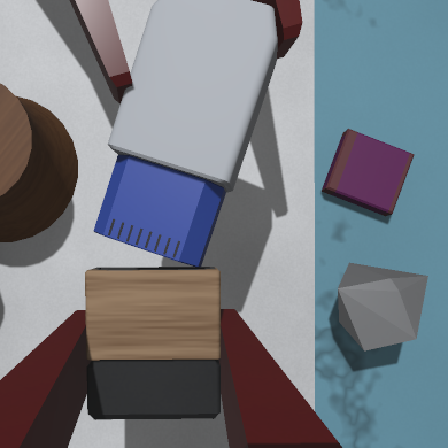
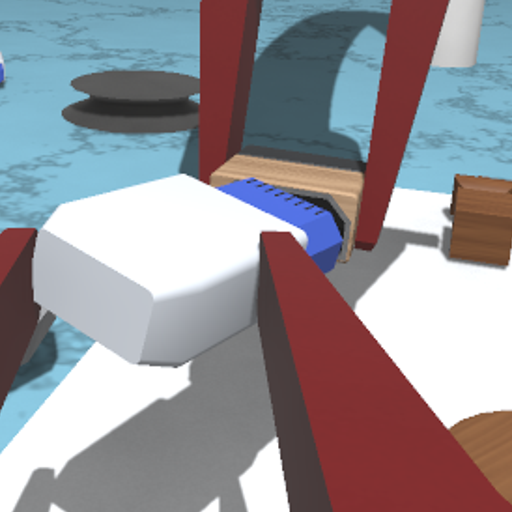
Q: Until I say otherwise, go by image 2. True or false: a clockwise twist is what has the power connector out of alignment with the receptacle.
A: True
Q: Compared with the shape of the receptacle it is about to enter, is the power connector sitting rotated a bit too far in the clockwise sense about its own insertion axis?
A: Yes
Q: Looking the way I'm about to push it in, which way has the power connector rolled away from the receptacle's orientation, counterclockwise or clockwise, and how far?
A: Clockwise, 9.7°.
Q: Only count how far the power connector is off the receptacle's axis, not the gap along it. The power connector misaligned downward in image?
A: No
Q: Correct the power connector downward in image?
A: Yes
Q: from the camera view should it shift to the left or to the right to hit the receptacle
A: to the left
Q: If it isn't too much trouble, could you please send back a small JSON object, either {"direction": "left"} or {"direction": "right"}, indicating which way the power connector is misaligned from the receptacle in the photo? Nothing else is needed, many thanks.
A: {"direction": "right"}
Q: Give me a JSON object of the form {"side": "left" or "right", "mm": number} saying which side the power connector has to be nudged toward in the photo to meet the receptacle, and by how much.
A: {"side": "left", "mm": 1.8}
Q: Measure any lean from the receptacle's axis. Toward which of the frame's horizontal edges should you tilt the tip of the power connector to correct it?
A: Toward the top edge
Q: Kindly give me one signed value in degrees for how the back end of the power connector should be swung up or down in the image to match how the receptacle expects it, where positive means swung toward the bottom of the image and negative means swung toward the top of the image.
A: +1.8°
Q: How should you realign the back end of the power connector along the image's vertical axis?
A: Tilt it down
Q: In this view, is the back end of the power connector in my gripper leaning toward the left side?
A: Yes
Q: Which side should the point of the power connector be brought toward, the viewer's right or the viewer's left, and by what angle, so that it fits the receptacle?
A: The viewer's left, 18.9°
